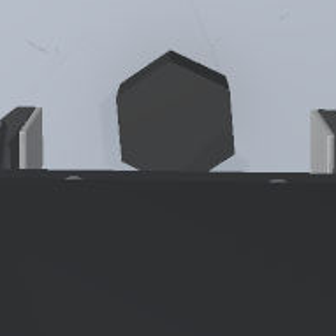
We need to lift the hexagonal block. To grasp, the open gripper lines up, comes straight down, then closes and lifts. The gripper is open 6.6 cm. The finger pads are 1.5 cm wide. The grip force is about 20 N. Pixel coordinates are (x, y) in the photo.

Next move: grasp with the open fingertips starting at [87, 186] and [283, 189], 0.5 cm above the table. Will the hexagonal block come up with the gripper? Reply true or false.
false
